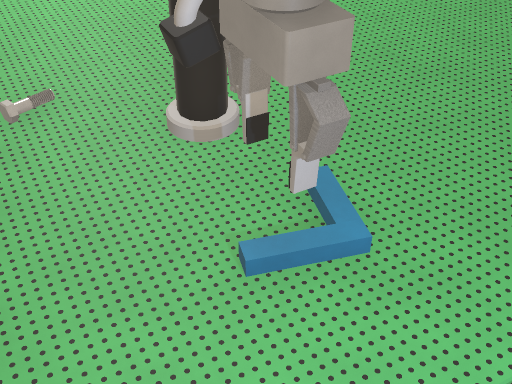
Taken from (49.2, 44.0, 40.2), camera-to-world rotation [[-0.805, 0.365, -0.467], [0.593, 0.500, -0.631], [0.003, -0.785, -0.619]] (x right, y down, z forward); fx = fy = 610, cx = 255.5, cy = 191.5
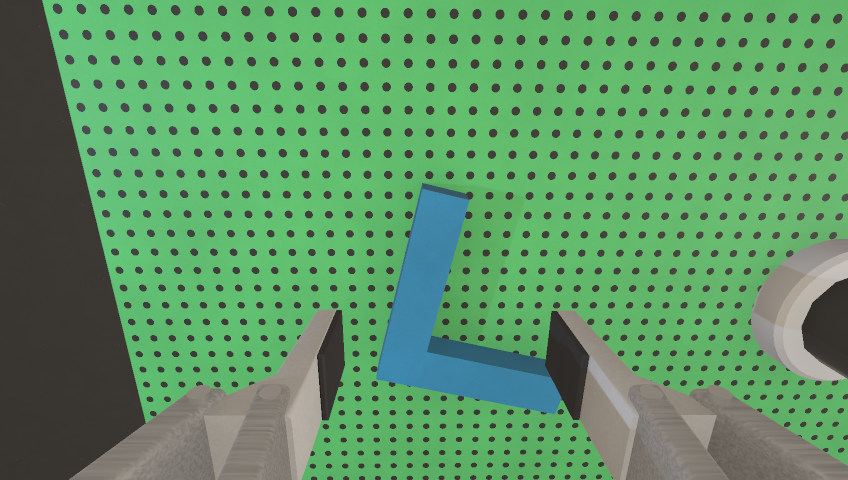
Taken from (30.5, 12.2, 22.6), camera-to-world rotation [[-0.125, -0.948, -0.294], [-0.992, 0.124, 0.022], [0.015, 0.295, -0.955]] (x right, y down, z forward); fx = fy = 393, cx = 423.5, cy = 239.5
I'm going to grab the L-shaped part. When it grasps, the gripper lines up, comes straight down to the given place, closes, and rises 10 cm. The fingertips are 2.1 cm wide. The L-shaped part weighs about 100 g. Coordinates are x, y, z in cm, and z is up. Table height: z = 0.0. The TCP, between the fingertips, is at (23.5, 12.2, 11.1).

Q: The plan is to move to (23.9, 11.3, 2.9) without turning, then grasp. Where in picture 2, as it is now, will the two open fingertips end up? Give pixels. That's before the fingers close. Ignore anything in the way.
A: (386, 246) and (514, 247)

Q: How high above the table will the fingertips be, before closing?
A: 2.9 cm

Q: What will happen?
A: The fingers miss it, and close on air.

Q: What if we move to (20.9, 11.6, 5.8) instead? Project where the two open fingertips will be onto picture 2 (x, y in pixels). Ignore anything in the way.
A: (385, 324) and (527, 325)

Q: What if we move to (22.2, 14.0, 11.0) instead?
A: (297, 375) and (494, 375)

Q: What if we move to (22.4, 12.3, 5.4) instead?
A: (366, 294) and (508, 295)

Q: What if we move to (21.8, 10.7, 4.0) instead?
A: (402, 291) and (533, 291)

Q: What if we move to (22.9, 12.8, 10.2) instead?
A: (335, 341) and (523, 341)

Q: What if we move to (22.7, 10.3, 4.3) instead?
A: (408, 274) and (543, 275)

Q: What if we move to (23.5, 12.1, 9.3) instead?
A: (353, 312) and (534, 312)

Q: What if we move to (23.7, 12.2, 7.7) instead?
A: (358, 290) and (521, 290)
